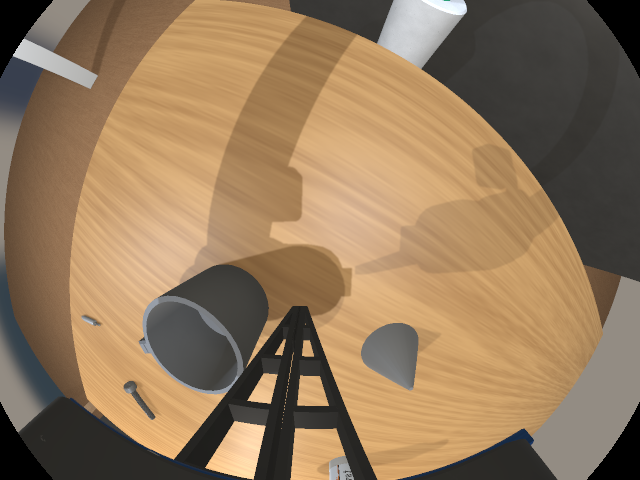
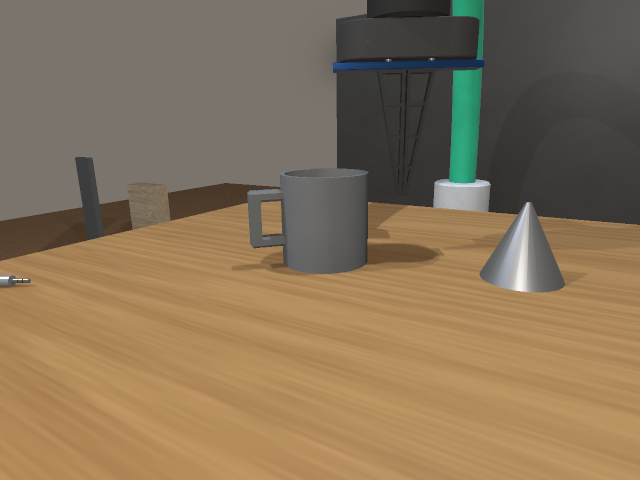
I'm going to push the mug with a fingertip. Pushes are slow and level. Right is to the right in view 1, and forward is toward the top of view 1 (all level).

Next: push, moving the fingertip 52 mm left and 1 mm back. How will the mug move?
It slides, and turns counterclockwise by about 15° (seen from above).

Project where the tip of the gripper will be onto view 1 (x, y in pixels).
[220, 308]

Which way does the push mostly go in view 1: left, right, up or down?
left

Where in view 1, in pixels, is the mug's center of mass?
[208, 321]
